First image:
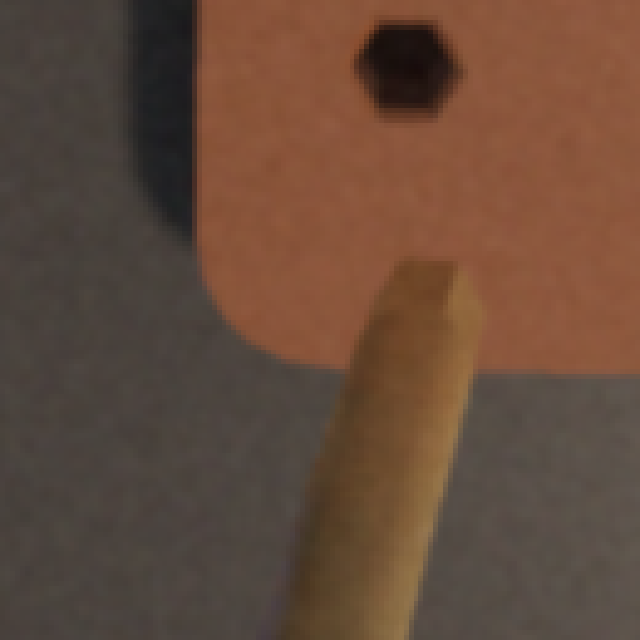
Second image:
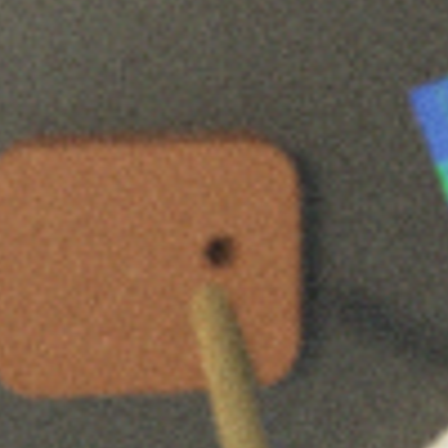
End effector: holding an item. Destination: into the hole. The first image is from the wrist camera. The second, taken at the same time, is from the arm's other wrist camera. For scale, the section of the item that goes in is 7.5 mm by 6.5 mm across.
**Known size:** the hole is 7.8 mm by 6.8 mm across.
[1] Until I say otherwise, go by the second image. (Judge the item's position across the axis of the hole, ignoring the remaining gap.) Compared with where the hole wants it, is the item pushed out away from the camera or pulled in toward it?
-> Pulled in
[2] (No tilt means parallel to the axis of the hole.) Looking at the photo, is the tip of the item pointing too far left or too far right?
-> It's pointing too far left.
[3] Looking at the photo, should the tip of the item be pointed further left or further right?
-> It should be pointed further right.
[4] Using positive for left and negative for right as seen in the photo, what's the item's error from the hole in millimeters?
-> +2 mm
